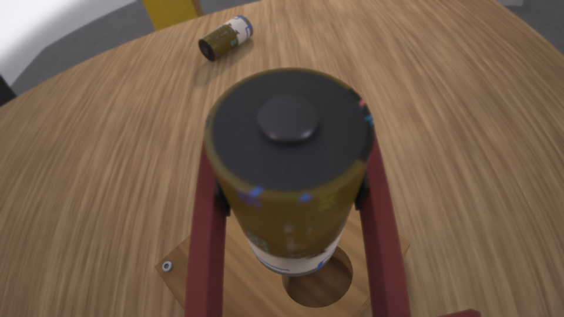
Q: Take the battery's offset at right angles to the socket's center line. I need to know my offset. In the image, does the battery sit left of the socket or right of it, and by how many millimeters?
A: Left of it, 3 mm
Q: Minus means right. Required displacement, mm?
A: -3 mm
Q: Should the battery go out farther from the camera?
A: No
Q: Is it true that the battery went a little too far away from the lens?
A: Yes
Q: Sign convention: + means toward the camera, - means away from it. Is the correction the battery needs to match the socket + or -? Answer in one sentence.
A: The correction is +.
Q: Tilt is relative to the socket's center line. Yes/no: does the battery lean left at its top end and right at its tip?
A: no
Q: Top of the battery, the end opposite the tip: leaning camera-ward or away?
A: Camera-ward
